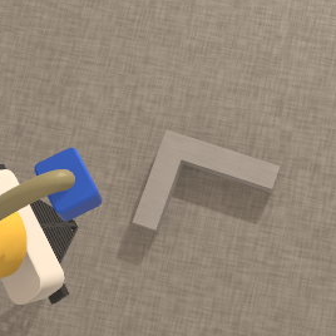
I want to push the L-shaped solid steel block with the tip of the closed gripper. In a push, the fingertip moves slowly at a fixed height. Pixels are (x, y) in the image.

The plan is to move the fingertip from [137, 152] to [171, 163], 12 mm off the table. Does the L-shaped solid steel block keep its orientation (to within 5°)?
Yes.
